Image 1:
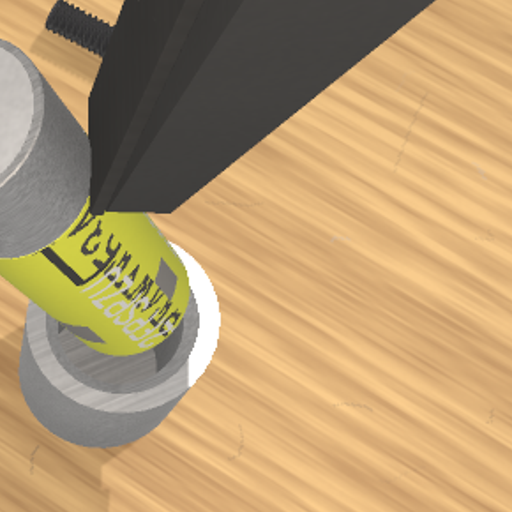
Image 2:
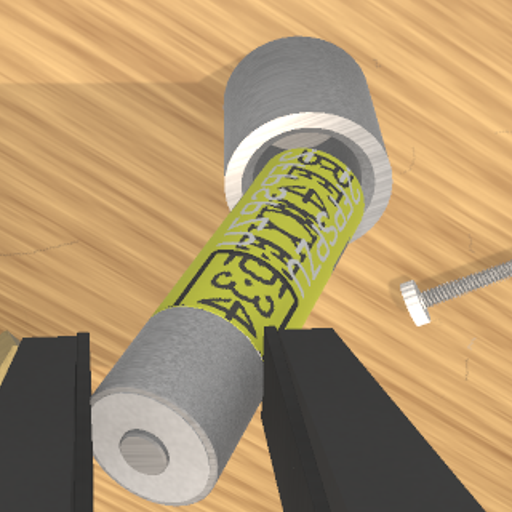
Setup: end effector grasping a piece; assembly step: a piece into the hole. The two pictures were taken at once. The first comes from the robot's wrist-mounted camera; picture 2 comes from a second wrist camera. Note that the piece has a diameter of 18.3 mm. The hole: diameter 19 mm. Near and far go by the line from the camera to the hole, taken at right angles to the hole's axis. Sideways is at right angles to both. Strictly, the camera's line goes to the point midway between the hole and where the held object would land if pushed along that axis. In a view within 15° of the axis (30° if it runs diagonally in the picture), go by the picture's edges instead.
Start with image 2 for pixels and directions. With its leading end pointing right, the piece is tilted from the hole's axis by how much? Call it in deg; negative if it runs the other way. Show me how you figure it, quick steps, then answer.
Leading end at (311, 195)
50 mm back along its center line: (194, 374)
If it were straight, that would be at (341, 401)
The difference has a component of 141.9 px left
At about 7.75 px/mm, that's 141.9 / 7.75 = 18.3 mm
Its tail end leans asin(18.3 / 50) = 21° that way, so its leading end points right
Final answer: 21
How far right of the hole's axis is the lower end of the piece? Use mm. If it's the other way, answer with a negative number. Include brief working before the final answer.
Leading end at (311, 195), hole at (307, 185)
Gap along the axis ≈ 6.5 mm
Pushed straight in, it lands at (308, 176)
Its miss has a component of 2.0 px right
Scale that way ≈ 5.84 px/mm
Offset = 2.0 / 5.84 = 0.3 mm
Final answer: 0.3
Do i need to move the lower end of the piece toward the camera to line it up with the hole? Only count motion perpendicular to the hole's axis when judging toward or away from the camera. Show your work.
Image 2: leading end at (311, 195), hole at (307, 185)
Image 1: leading end at (127, 296), hole at (121, 320)
Let g be the gap along the axis, d the offset away from image 2's camera, and s the offset to the right in image 2
s ≈ 0.3 mm
In image 2 it looks 1.7 mm out along the axis: 0.52 g + 0.85 d = 1.7
In image 1 it looks 3.6 mm out along the axis: 0.29 g - 0.8 d + 0.52 s = 3.6
Solving: g = 6.5 mm, d = -2.0 mm
Final answer: no
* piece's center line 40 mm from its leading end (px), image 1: (37, 204)
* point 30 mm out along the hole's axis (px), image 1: (150, 257)
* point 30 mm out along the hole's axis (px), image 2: (322, 288)
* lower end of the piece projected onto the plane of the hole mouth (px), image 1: (121, 308)
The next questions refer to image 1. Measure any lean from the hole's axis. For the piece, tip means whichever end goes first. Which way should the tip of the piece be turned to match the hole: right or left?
Left
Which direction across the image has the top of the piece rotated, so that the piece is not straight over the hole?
Left
